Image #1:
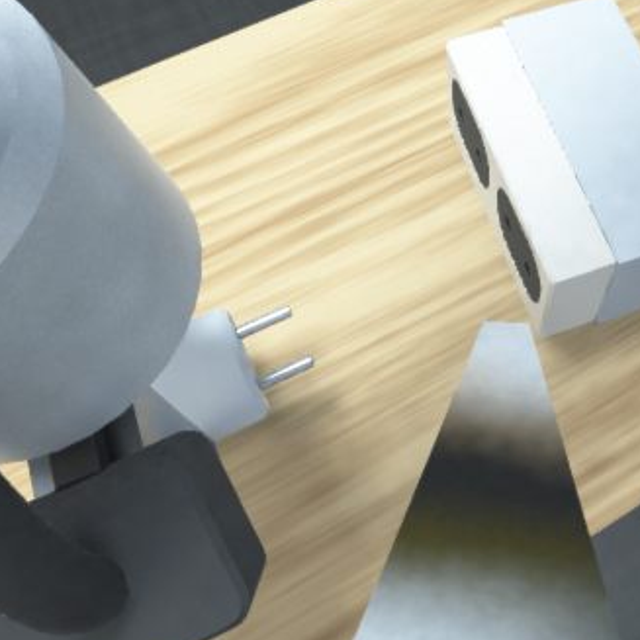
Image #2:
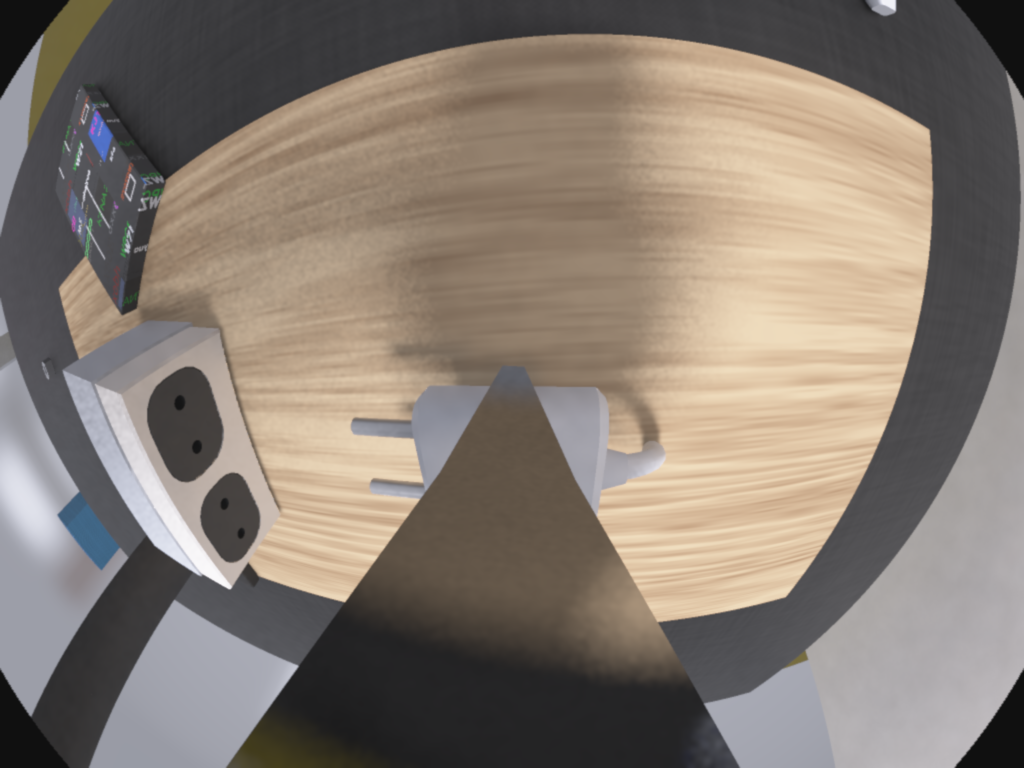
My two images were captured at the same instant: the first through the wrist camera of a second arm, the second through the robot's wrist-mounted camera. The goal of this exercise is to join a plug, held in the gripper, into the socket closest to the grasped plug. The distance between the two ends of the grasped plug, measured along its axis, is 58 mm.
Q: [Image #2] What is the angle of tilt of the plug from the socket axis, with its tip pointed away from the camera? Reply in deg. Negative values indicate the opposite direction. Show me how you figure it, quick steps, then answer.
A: If it were straight, the plug would be seen about 65° from end-on
It's seen about 61° from end-on
Its back end leans 65 - 61 = 4° closer to the camera, so its tip points farther from the camera
Final answer: 4
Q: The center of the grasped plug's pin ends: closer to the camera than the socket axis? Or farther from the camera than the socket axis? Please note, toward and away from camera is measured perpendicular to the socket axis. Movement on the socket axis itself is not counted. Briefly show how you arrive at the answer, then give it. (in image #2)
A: Image #2: tip at (363, 457), socket at (188, 425)
Image #1: tip at (301, 334), socket at (517, 246)
Let g be the gap along the axis, d the offset away from image #2's camera, and s the offset downward in image #2
s ≈ -4.3 mm
In image #2 it looks 44.1 mm out along the axis: 0.61 g + 0.79 d + 0.02 s = 44.1
In image #1 it looks 75.6 mm out along the axis: 0.98 g + 0.19 d - 0.07 s = 75.6
Solving: g = 77.6 mm, d = -4.0 mm
Final answer: Closer
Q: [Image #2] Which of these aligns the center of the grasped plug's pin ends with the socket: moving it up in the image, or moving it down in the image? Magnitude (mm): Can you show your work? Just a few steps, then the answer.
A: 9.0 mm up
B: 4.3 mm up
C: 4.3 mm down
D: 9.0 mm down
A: Tip at (363, 457), socket at (188, 425)
Gap along the axis ≈ 77.8 mm
Pushed straight in, it lands at (182, 411)
Its miss has a component of 12.0 px up in the image
Scale that way ≈ 2.79 px/mm
Offset = 12.0 / 2.79 = 4.3 mm
Final answer: C
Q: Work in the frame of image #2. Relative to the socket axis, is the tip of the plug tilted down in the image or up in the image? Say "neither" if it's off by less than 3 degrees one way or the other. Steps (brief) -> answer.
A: Tip at (363, 457)
50 mm back along its center line: (564, 468)
If it were straight, that would be at (562, 487)
The difference has a component of 18.7 px up in the image
At about 4.27 px/mm, that's 18.7 / 4.27 = 4.4 mm
Its back end leans asin(4.4 / 50) = 5° that way, so its tip points down in the image
Final answer: Down
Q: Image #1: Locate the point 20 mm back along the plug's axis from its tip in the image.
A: (242, 361)
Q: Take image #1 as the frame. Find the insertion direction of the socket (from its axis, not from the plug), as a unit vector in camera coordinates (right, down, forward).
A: [0.93, -0.31, 0.19]
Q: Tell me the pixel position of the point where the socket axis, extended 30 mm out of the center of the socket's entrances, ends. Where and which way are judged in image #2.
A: (240, 442)
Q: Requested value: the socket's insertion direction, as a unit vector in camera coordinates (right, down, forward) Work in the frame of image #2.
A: [-0.99, -0.12, 0.05]
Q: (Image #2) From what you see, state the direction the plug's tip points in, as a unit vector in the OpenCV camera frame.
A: [-0.99, -0.01, 0.10]
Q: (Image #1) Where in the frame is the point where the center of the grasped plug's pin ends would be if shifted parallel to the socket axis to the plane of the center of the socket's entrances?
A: (524, 261)
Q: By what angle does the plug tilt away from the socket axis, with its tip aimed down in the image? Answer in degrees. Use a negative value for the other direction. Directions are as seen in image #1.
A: -6
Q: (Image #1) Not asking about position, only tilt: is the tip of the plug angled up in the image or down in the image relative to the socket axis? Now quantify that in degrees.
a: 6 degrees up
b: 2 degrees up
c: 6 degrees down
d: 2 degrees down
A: a
